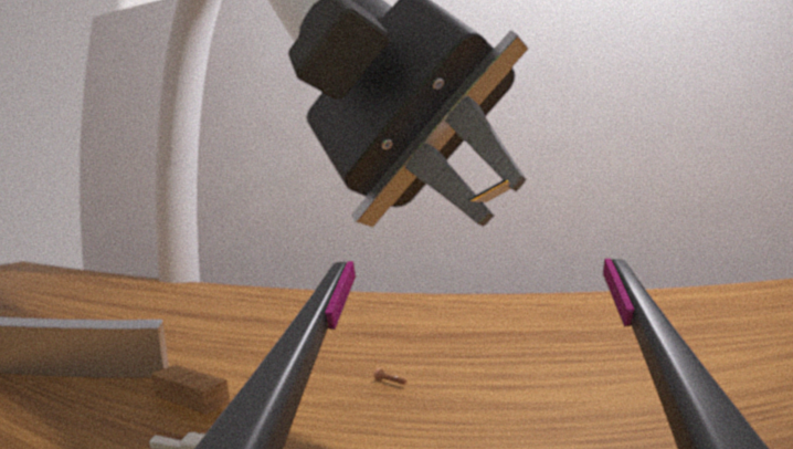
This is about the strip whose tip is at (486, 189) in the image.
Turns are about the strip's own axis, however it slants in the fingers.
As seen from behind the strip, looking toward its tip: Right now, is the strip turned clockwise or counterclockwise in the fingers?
counterclockwise
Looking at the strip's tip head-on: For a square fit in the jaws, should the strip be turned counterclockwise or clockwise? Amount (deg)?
18.4 deg counterclockwise
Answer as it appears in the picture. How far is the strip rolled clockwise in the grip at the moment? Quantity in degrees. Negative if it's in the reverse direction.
+18.4
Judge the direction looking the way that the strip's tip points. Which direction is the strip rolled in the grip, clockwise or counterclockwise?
counterclockwise
